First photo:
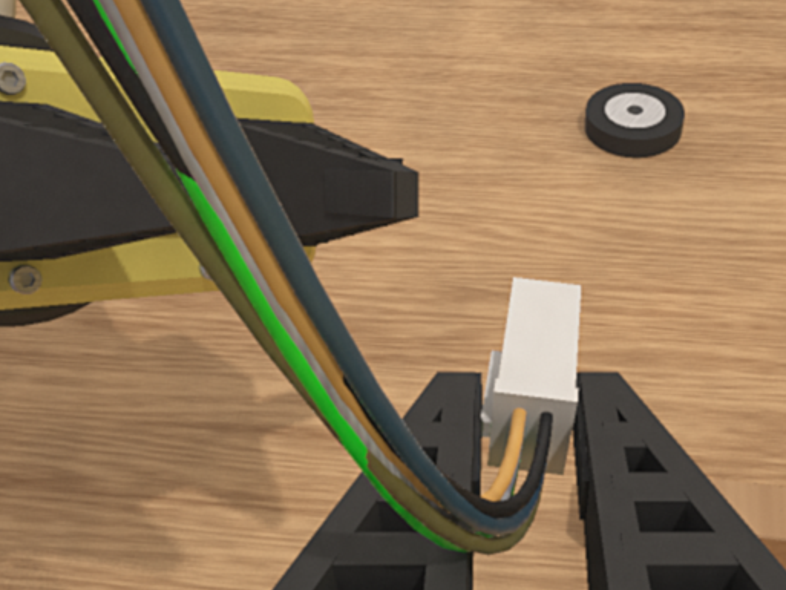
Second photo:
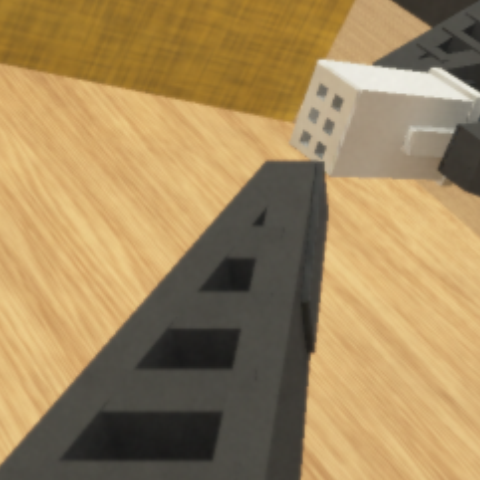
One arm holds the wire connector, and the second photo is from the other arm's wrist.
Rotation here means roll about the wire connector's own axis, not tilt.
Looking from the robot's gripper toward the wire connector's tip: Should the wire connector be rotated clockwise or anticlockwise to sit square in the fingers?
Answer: anticlockwise

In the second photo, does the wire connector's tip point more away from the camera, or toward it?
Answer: toward

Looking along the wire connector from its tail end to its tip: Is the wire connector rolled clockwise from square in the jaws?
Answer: yes

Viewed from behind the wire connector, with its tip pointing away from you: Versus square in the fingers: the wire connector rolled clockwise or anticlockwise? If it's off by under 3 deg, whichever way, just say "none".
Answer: clockwise

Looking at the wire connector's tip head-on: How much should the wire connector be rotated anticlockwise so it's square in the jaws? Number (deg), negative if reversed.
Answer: -4.1
